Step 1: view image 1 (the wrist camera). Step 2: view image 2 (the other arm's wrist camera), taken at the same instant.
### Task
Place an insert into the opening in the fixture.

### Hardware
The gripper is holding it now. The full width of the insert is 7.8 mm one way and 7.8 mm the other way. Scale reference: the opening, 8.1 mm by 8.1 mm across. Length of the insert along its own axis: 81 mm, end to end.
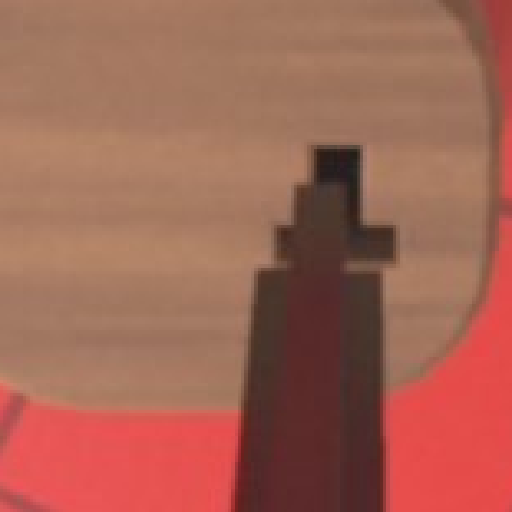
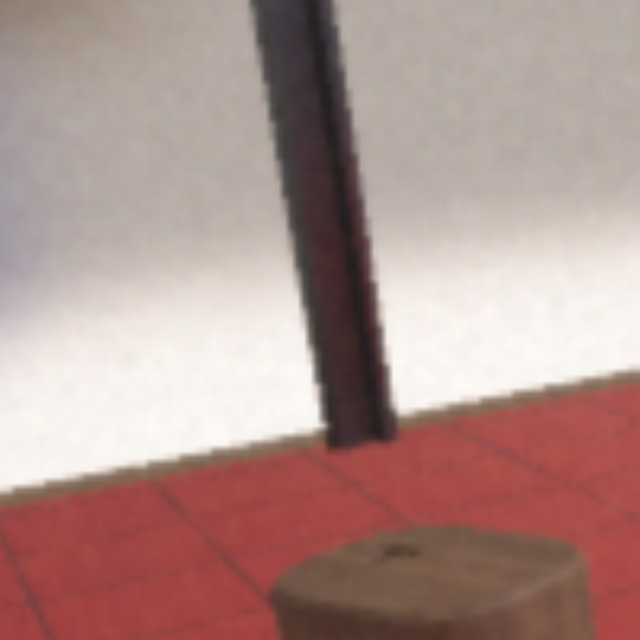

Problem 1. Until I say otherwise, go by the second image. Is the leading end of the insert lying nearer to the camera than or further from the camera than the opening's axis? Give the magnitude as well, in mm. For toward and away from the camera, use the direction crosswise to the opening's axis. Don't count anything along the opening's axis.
Nearer, 3 mm

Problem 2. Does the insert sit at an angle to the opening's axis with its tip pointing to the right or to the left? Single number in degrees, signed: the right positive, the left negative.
-1.0

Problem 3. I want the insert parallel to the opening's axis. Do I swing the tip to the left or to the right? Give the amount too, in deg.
Right, 1.0°

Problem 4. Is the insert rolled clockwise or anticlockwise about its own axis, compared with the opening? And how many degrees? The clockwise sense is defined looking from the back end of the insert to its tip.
Anticlockwise, 0.1°

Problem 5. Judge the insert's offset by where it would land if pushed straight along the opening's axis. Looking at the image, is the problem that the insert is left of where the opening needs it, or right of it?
It's left of it.

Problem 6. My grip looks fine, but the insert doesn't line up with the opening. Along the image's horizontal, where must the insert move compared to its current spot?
To the right of it.

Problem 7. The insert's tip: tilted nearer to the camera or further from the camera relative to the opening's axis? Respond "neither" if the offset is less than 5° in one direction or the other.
neither
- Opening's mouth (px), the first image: (338, 205)
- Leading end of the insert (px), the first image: (319, 244)
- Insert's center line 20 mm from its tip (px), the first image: (313, 367)
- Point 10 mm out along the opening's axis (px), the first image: (340, 256)
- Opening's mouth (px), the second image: (386, 554)
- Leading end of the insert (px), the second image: (356, 444)
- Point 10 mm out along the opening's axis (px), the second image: (373, 482)
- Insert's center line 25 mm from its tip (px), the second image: (324, 243)
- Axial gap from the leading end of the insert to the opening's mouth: 16 mm
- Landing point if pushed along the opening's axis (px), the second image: (378, 562)
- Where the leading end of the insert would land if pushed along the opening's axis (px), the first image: (317, 164)

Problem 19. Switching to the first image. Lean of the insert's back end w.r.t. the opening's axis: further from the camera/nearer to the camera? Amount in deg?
0.0°
